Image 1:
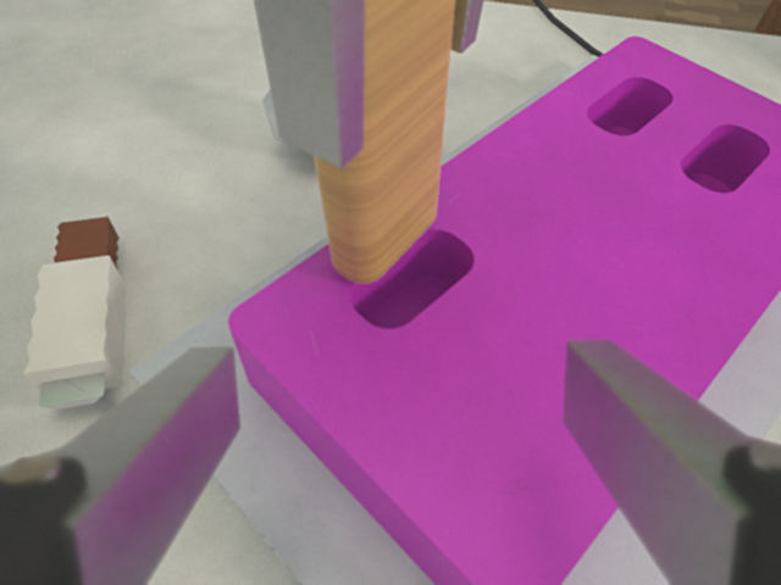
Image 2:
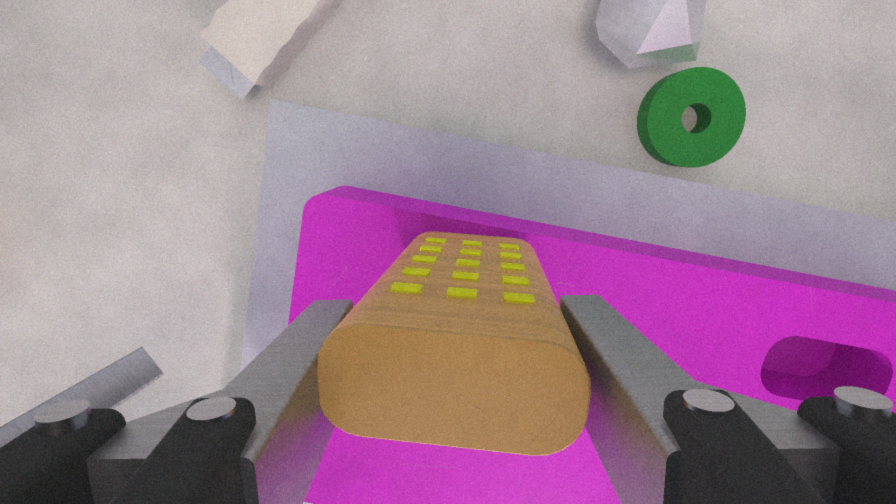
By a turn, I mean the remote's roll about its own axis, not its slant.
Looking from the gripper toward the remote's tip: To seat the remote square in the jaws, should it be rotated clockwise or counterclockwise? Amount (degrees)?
5.3° counterclockwise
